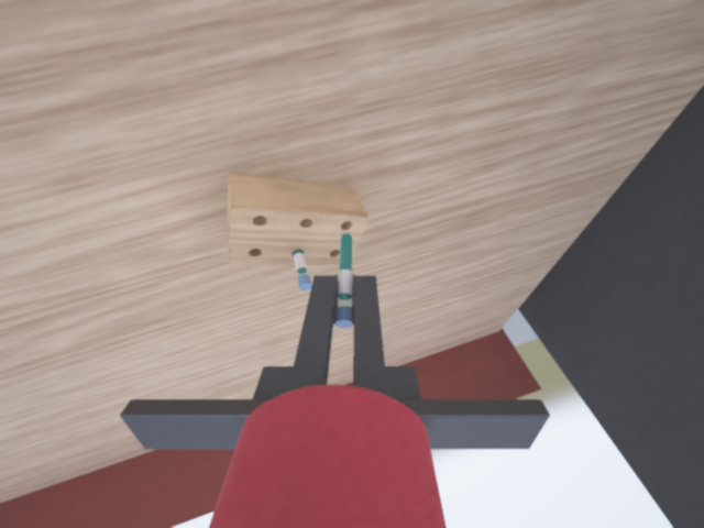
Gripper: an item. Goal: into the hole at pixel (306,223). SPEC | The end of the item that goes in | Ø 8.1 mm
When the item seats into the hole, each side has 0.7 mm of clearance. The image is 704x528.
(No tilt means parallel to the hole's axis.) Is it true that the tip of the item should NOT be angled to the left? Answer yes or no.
no

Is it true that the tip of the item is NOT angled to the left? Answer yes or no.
yes

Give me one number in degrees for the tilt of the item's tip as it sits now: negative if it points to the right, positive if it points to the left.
-17.0°

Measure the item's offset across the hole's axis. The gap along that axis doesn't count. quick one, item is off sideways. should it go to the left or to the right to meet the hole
to the left

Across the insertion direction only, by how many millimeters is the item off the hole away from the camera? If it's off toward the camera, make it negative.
-17.3 mm
